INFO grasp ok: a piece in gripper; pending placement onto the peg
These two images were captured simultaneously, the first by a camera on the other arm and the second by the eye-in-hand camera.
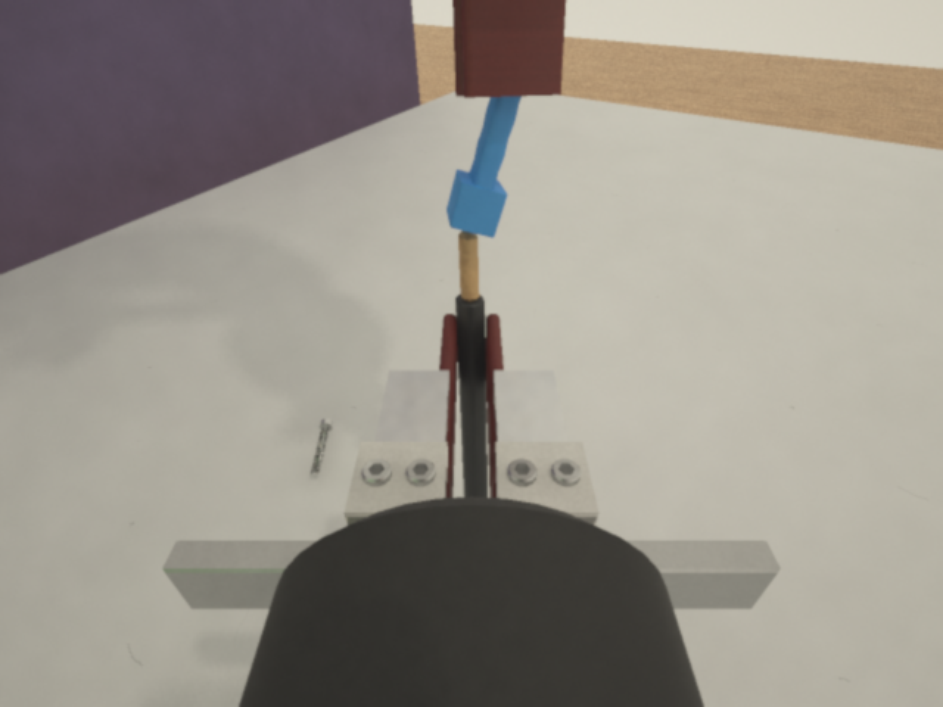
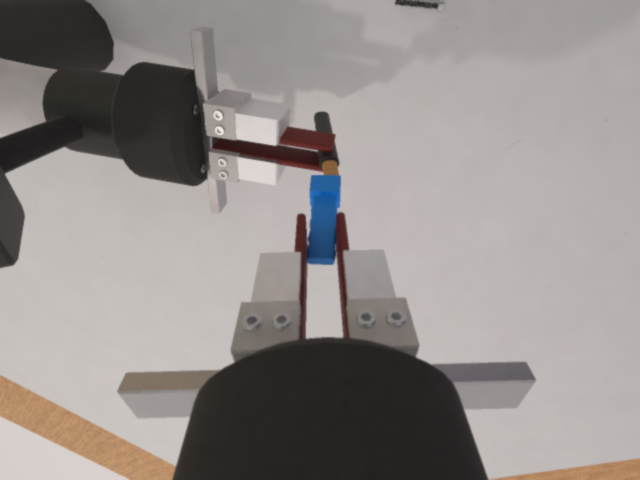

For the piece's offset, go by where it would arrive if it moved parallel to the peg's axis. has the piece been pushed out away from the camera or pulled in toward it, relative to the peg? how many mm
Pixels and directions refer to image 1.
pulled in toward the camera, 3 mm

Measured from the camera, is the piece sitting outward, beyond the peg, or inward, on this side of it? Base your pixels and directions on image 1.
Inward

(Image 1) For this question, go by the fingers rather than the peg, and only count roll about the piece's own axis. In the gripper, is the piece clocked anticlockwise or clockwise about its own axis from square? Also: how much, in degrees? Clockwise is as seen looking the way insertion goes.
0 deg

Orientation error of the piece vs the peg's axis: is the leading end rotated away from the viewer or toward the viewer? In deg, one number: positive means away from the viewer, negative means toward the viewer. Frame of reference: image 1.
+5

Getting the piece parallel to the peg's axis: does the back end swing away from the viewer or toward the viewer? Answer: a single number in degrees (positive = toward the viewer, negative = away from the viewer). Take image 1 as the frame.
-5

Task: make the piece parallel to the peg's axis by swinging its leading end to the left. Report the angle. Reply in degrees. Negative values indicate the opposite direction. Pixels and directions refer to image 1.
-17

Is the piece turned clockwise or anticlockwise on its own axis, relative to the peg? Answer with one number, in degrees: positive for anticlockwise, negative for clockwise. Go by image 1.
0
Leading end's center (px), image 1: [469, 224]
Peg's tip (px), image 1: [467, 232]
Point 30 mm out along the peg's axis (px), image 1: [463, 104]
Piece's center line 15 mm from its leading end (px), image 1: [486, 164]
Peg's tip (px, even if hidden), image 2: [332, 180]
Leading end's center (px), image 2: [326, 183]
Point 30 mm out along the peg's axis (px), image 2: [337, 213]
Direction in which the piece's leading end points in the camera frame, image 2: [0.06, -0.82, 0.57]
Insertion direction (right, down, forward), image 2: [-0.05, -0.61, 0.79]
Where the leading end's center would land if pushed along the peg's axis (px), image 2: [325, 180]
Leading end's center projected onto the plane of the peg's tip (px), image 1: [469, 234]
